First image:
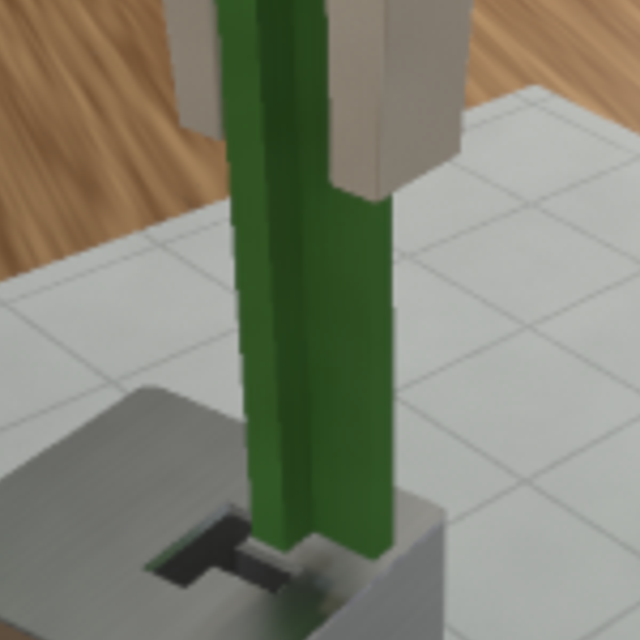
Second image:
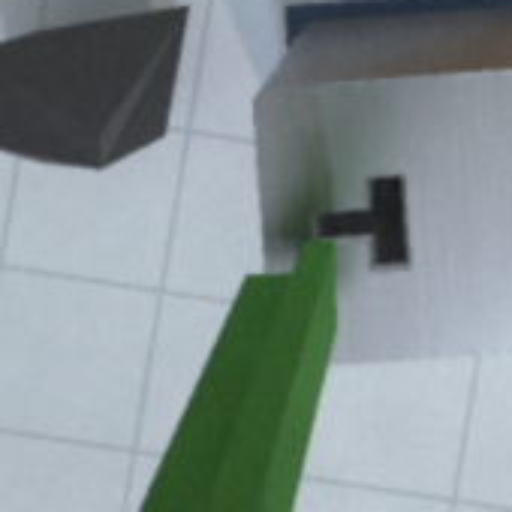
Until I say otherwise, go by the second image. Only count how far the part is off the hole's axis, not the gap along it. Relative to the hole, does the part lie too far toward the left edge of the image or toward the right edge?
It lies too far toward the left edge.
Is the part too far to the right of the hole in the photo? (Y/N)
N
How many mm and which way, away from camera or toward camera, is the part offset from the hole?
11.7 mm away from the camera.
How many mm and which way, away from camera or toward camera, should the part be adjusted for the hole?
11.7 mm toward the camera.
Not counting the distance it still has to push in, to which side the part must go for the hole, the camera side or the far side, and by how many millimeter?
To the camera side, 11.7 mm.
